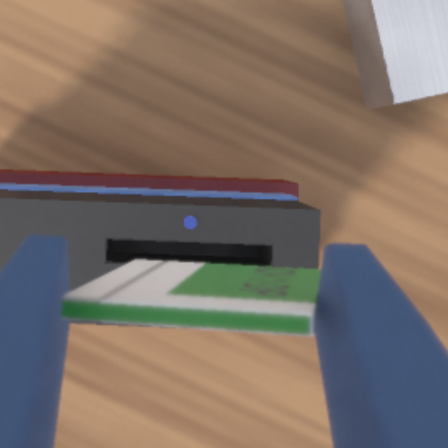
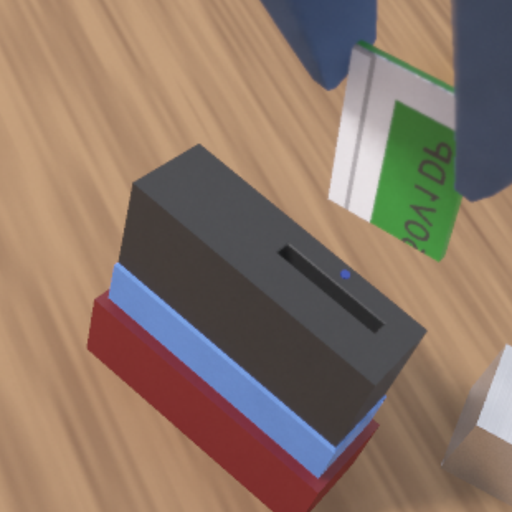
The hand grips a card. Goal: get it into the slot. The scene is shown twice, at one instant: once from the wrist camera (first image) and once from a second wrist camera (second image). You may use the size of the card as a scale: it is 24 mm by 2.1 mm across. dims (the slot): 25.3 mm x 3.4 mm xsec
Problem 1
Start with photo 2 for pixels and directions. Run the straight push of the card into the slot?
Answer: No. Swing the card's back end 11° right and 3° closer to the camera, pivoting on its leading end. Shift the card 4.1 mm left and 0.8 mm farther from the camera. Then guide it straight in.

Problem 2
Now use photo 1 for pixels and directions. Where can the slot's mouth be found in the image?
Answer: (189, 253)

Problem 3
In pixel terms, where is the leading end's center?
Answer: (227, 272)

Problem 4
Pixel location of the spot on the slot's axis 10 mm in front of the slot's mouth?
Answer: (191, 261)

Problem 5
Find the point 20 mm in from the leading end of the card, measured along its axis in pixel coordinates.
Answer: (202, 296)

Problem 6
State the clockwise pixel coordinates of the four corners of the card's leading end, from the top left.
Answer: (136, 259), (322, 269), (322, 285), (135, 275)

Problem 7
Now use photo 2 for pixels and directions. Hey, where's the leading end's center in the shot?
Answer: (385, 227)

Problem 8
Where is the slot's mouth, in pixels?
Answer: (330, 287)

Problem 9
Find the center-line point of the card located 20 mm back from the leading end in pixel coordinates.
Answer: (406, 136)

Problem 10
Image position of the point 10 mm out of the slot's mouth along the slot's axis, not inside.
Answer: (345, 256)

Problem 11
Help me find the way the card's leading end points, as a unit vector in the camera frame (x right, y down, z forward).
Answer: [-0.19, 0.69, 0.70]

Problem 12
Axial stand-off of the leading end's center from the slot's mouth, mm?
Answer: 22.4 mm

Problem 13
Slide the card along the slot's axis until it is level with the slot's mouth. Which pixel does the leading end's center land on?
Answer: (348, 299)

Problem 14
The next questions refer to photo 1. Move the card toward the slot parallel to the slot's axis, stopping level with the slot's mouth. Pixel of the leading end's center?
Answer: (216, 252)

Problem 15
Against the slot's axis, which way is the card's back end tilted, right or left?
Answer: left

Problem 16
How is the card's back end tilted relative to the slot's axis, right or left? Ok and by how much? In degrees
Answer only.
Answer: 12° left
